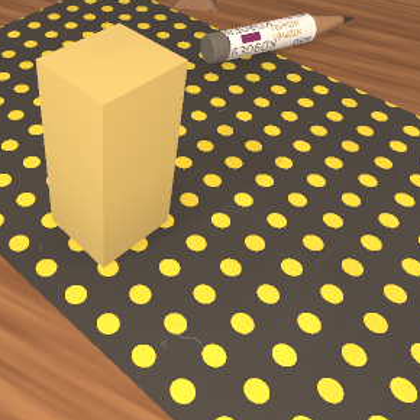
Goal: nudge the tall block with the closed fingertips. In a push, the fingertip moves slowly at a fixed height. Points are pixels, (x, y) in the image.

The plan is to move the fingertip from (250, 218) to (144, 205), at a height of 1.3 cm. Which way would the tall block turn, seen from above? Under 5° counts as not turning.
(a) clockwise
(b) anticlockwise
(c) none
b
